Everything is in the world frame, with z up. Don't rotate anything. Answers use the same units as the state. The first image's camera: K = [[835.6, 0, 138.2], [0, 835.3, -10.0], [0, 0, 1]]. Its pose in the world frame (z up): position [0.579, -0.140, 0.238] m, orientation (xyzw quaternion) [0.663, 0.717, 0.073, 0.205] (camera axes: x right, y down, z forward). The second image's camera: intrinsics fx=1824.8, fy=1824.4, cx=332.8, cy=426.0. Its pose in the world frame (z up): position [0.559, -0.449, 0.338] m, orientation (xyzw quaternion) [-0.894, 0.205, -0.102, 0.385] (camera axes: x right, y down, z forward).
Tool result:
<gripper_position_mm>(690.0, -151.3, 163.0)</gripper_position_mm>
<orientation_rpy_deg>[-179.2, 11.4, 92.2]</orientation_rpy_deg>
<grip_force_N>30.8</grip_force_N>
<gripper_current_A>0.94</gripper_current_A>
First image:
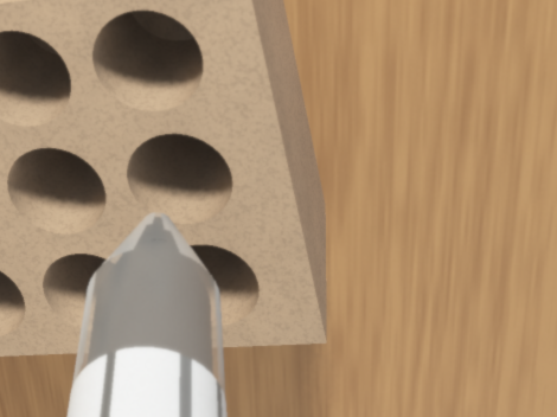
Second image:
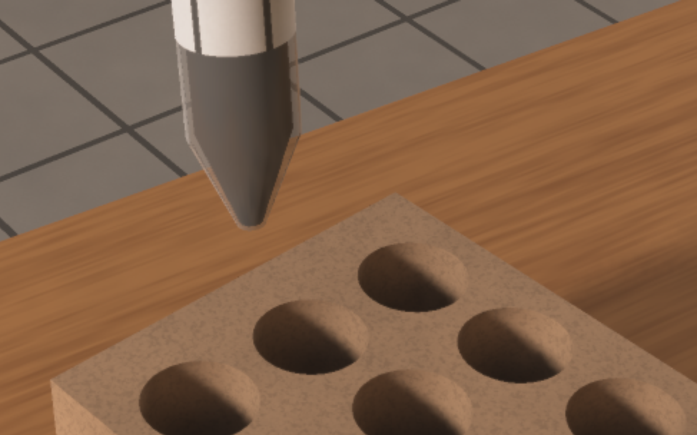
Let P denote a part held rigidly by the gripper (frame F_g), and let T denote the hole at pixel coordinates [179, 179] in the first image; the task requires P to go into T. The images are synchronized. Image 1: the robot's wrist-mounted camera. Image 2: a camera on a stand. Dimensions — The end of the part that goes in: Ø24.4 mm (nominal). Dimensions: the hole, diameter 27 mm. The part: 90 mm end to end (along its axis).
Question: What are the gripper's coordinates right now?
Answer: (690.0, -151.3, 163.0)

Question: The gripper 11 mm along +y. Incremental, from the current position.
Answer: (0.0, 11.0, 0.0)
